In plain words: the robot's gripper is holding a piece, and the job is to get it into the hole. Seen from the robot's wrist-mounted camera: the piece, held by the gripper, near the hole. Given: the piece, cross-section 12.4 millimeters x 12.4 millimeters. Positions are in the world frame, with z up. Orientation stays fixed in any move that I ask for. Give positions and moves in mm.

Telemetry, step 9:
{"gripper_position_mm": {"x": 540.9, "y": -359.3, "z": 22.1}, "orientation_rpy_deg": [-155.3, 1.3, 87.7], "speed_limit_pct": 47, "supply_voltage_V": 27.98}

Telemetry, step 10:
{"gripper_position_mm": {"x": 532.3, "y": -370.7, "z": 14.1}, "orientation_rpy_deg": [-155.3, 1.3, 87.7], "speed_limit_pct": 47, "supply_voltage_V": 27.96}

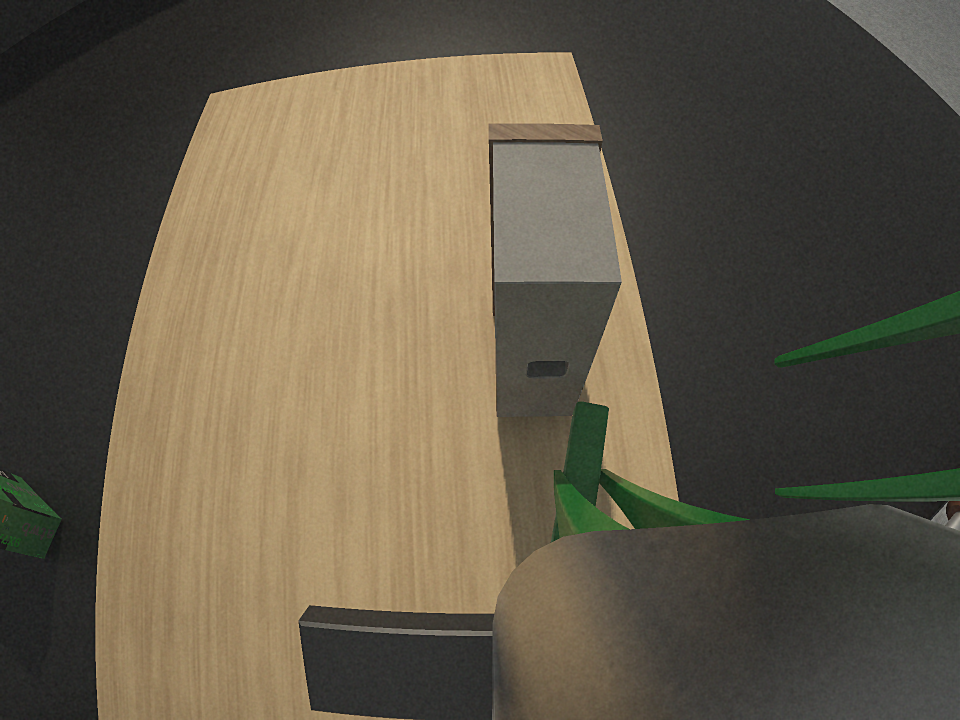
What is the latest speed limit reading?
47%
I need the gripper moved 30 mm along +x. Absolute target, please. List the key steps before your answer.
Now at {"x": 532.3, "y": -370.7, "z": 14.1}
Move by {"x": 30.0, "y": 0.0, "z": 0.0}
x: 532.3 + 30.0 = 562.3
y: -370.7 + 0.0 = -370.7
z: 14.1 + 0.0 = 14.1
Answer: {"x": 562.3, "y": -370.7, "z": 14.1}
